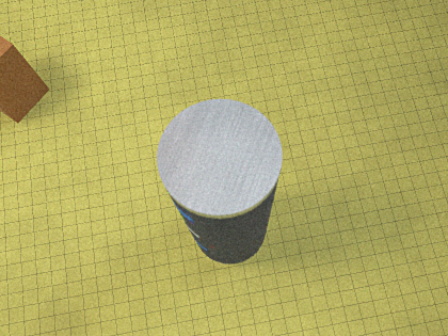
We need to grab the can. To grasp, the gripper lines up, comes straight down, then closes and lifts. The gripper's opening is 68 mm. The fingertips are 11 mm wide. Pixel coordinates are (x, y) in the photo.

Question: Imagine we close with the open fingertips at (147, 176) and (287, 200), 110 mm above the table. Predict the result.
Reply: It's held firmly, and lifts cleanly.
